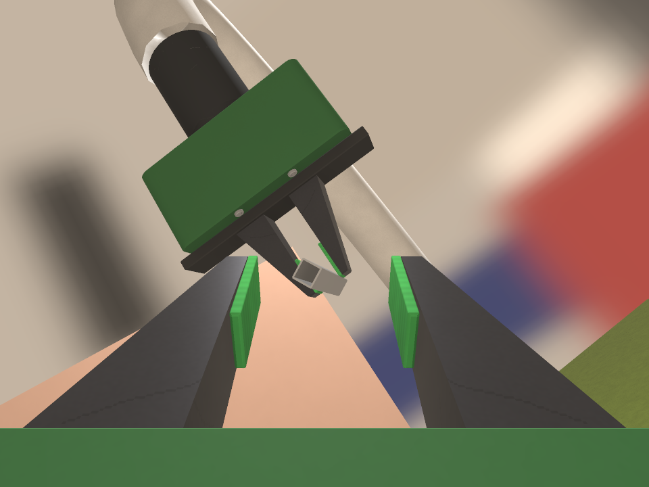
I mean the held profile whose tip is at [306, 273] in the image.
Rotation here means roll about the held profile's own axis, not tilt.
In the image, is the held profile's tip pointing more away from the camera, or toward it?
Toward
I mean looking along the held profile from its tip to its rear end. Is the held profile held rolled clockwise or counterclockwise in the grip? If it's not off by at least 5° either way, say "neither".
Counterclockwise
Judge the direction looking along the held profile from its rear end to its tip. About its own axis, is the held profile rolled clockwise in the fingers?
Yes
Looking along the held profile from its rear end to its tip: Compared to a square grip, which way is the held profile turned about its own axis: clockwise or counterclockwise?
Clockwise
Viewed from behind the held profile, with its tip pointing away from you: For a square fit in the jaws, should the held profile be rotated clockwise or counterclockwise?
Counterclockwise
